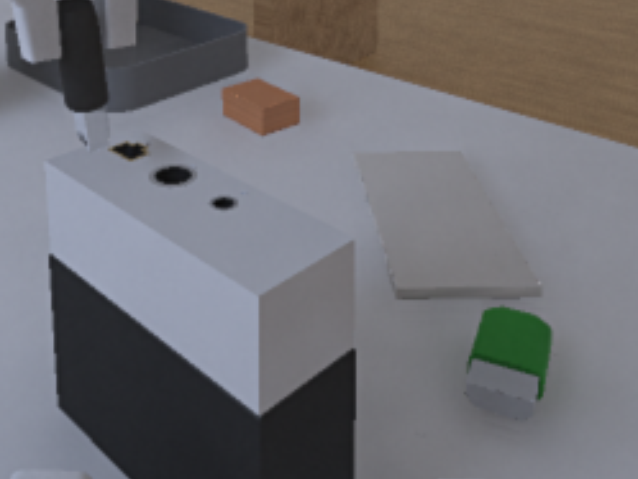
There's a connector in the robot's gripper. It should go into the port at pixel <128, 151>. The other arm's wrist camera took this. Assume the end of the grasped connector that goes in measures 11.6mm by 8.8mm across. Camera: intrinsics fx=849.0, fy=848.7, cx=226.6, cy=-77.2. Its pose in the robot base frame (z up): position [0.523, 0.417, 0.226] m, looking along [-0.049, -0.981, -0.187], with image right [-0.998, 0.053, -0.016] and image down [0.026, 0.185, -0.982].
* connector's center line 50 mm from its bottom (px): (72, 4)
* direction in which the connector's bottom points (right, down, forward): [0.07, 0.94, 0.34]
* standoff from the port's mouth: 8.0 mm
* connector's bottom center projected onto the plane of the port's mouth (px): (93, 163)
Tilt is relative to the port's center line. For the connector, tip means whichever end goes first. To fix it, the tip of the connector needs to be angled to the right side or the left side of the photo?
It needs to be angled to the left side.
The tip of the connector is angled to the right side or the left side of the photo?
It is angled to the right side.
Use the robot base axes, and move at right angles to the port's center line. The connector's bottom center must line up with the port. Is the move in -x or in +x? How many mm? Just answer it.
-x, 11.0 mm
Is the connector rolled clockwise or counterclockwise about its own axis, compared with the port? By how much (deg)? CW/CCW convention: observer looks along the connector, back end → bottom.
Unclear from this view: probably between 26.0 degrees clockwise and 8.0 degrees counterclockwise. A closer look or another angle would help.
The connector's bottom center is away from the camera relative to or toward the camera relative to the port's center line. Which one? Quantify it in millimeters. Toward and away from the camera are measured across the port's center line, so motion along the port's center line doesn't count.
toward, 6.8 mm
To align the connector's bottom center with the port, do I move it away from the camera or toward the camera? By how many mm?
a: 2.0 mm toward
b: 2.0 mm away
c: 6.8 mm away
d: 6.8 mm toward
c
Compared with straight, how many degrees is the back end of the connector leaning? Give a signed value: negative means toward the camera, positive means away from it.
-8.5°
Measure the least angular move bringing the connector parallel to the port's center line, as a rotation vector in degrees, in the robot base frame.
[9, -4, 0]
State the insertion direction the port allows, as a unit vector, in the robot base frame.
[0.00, 0.00, -1.00]
